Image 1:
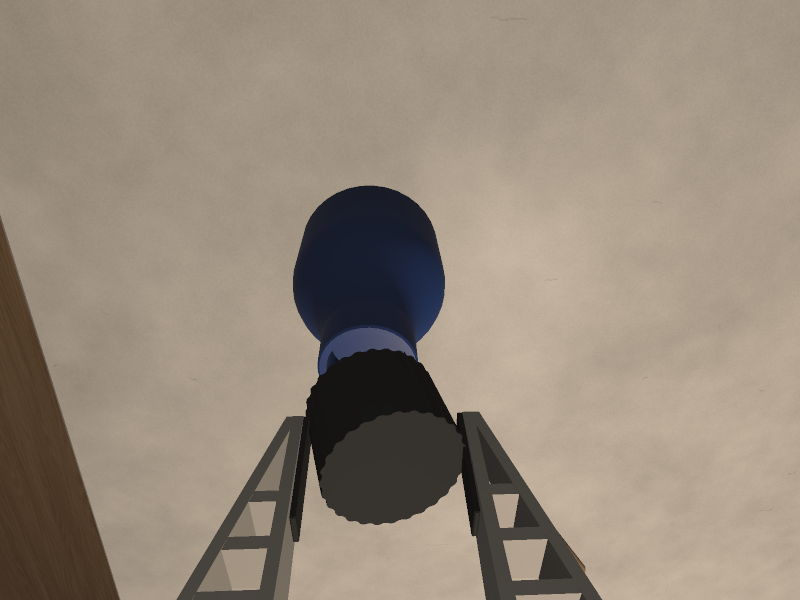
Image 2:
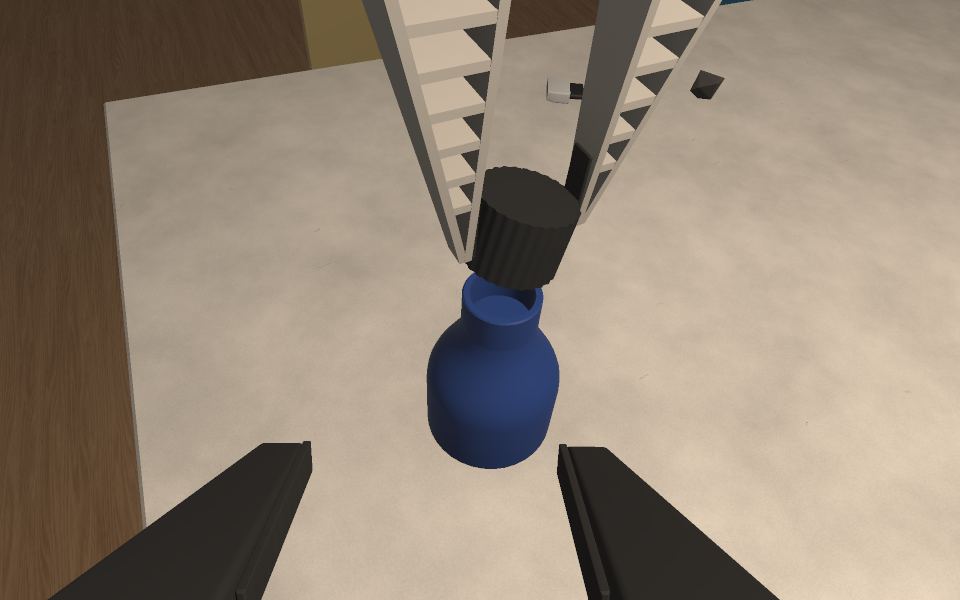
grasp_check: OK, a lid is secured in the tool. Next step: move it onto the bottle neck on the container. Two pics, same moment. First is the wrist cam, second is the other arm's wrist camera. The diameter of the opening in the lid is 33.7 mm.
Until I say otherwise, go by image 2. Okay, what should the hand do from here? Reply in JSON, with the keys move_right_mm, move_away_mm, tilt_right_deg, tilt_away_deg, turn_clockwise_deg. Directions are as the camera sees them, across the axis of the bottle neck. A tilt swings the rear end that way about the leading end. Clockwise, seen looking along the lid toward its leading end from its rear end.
{"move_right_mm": -0.2, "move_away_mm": -1.6, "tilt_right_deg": -10, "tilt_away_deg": -8, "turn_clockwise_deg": 0}
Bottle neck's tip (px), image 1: (368, 368)
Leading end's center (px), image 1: (370, 403)
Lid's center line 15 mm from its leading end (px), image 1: (383, 438)
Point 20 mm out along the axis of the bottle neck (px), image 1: (367, 411)
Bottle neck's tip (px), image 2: (502, 292)
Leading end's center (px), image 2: (507, 256)
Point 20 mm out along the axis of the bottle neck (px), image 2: (507, 255)
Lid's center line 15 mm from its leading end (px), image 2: (519, 223)
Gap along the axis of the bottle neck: 18.0 mm
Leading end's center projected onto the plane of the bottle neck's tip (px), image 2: (503, 290)
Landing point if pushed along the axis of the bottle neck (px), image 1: (371, 365)
